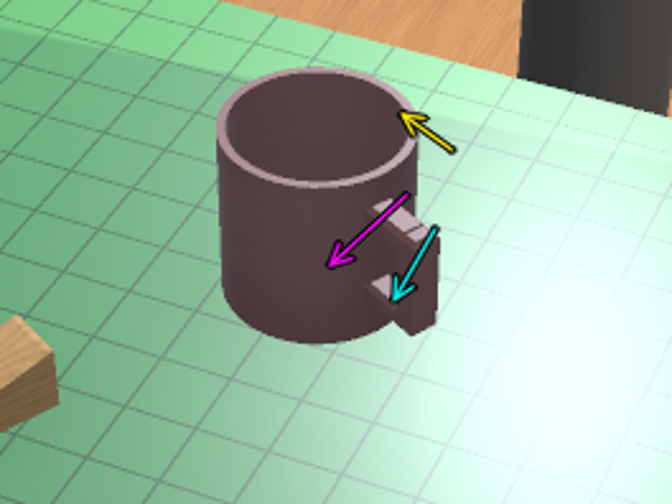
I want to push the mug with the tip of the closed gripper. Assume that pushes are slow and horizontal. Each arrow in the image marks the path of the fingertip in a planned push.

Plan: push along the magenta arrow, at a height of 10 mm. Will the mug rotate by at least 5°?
No
